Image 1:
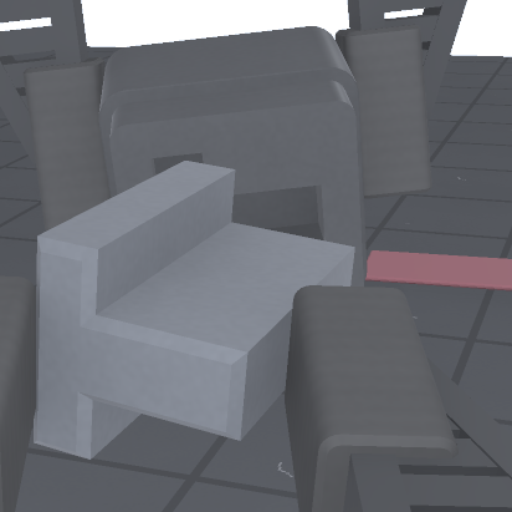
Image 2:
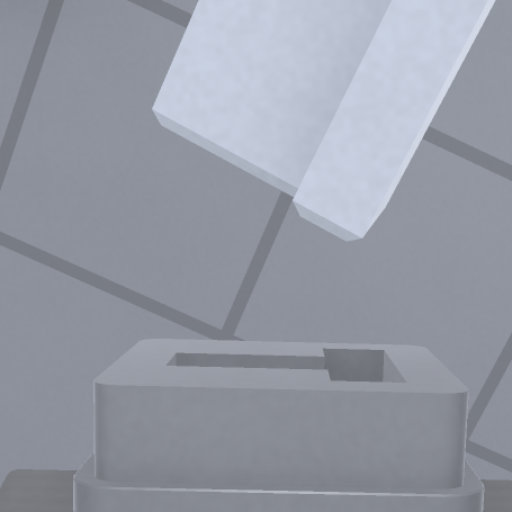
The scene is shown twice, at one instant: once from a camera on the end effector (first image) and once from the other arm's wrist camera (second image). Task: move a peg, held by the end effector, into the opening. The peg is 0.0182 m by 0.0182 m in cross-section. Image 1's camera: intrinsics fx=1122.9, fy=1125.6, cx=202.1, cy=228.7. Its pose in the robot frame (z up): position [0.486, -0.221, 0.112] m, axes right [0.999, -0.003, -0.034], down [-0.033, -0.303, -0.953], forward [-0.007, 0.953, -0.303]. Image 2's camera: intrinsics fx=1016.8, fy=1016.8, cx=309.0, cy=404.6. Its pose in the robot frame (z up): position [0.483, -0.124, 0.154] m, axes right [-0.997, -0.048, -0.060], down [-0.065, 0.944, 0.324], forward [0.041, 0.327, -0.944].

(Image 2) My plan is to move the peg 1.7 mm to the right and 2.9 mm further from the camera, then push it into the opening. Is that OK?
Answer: No. Tilt the peg's back end 25 deg to the left and 12 deg further from the camera, pivoting on its leading end. Turn it 8 deg anticlockwise, as seen from its back end. Then make that move, and slide it straight in.
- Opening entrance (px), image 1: (242, 224)
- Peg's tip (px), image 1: (266, 261)
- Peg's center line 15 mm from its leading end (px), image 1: (205, 311)
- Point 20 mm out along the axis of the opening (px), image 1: (256, 314)
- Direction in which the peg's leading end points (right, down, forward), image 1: [0.41, -0.27, 0.87]
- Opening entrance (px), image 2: (283, 361)
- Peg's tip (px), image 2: (265, 174)
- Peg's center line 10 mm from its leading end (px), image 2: (324, 52)
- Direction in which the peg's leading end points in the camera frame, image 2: [-0.45, 0.83, 0.34]
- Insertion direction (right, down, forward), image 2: [-0.03, 0.98, 0.18]
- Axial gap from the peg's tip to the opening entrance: 14.9 mm
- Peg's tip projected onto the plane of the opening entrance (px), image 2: (262, 366)
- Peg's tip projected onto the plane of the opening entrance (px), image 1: (254, 199)
